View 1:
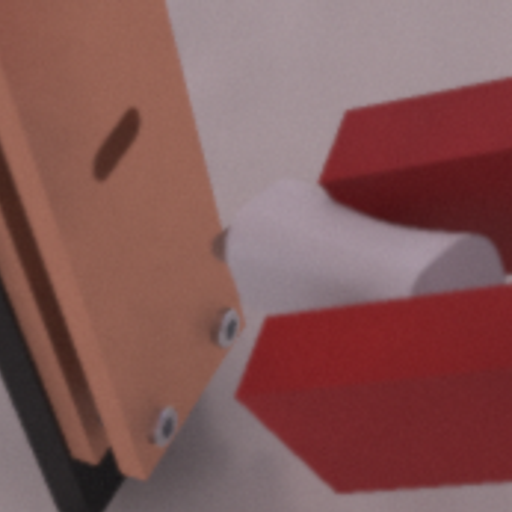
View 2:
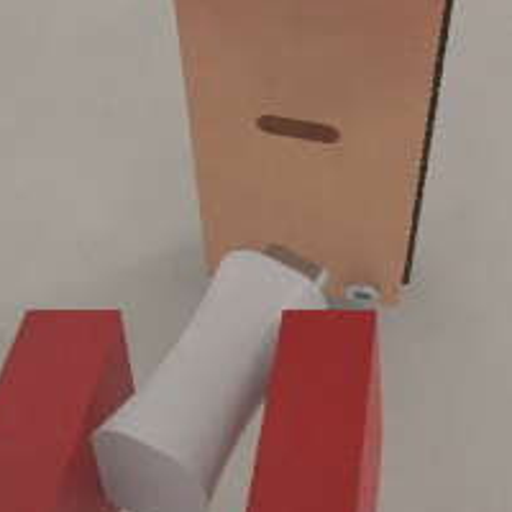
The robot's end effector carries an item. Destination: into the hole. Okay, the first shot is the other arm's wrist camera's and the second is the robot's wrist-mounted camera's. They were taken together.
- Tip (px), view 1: (238,232)
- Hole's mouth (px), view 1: (116,144)
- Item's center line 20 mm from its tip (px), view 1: (353,271)
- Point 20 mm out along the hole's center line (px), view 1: (274,191)
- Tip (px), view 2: (297,262)
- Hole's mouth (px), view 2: (298,129)
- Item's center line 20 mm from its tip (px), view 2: (220,373)
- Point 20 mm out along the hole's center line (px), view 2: (265,275)
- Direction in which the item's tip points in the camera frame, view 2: [0.34, -0.59, 0.73]
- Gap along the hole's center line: 12.1 mm
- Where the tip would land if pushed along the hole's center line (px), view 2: (315,179)
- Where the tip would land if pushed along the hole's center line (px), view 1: (147,205)
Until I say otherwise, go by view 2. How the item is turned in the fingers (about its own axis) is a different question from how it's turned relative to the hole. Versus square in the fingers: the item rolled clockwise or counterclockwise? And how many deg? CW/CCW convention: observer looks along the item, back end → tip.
17° clockwise
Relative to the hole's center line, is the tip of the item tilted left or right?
Right
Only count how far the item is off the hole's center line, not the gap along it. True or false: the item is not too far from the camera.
False
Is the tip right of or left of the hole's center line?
Right
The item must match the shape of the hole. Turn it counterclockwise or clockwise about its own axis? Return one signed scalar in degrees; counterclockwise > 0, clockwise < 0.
5
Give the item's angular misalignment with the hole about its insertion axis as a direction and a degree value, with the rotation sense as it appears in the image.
clockwise 5 deg
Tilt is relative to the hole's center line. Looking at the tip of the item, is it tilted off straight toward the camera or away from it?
Away
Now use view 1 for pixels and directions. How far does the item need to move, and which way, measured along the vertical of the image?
5.6 mm toward the top
